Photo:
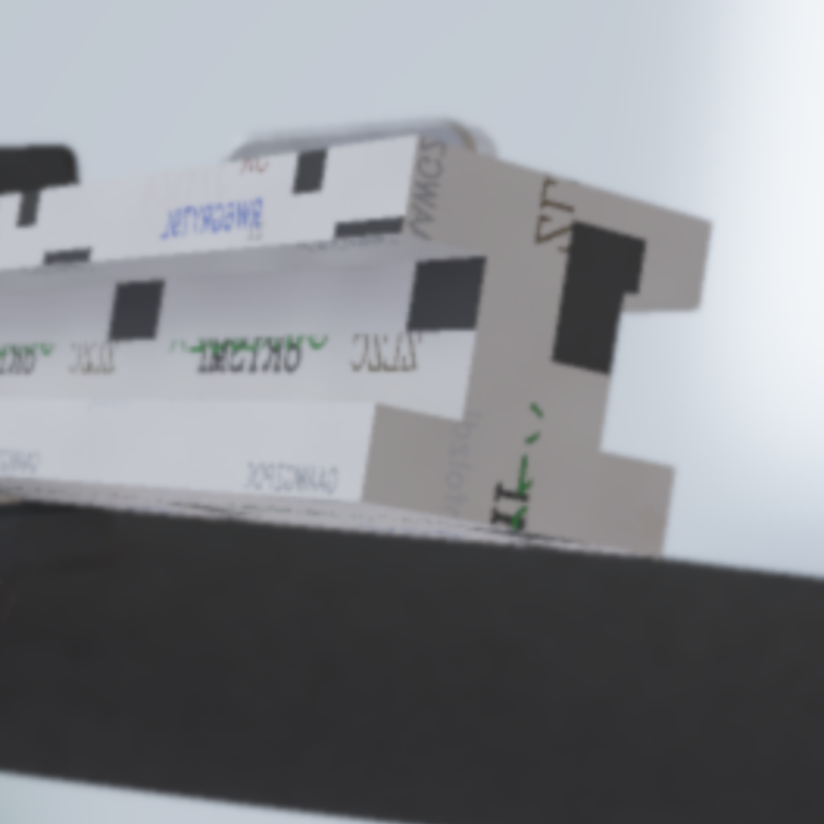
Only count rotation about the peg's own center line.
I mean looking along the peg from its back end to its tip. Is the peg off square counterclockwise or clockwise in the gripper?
Counterclockwise

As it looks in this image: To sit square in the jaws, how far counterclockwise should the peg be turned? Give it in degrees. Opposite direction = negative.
+16

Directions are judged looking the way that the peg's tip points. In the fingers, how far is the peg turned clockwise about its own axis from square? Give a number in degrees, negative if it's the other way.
-16

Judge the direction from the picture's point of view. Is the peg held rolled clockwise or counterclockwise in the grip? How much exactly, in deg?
Clockwise, 16°
